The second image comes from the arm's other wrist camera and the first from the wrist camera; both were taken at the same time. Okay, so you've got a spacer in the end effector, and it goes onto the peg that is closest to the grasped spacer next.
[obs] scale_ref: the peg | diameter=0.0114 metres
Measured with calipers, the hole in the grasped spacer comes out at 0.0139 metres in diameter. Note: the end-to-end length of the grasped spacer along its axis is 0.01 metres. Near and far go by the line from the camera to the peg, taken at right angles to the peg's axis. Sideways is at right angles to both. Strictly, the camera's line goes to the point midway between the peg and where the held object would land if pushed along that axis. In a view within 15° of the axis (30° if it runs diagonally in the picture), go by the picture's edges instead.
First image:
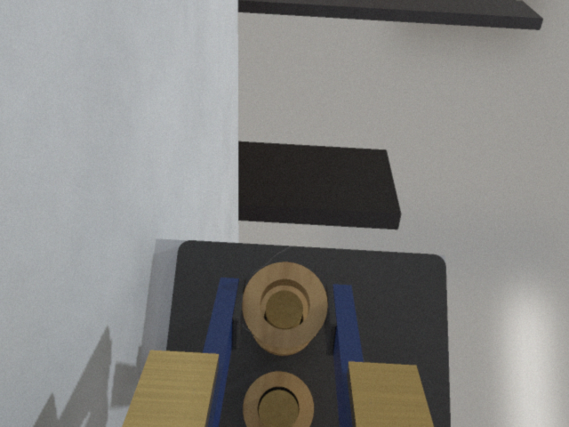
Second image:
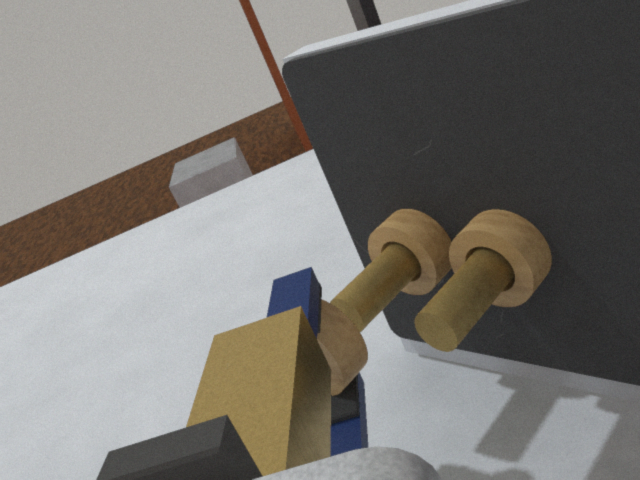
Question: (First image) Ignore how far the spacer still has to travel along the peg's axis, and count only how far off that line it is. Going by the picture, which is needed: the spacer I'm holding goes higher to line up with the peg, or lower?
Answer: higher
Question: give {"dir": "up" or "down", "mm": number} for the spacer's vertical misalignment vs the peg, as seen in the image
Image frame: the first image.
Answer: {"dir": "down", "mm": 0.9}
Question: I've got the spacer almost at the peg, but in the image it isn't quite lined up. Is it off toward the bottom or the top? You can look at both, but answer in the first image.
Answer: bottom
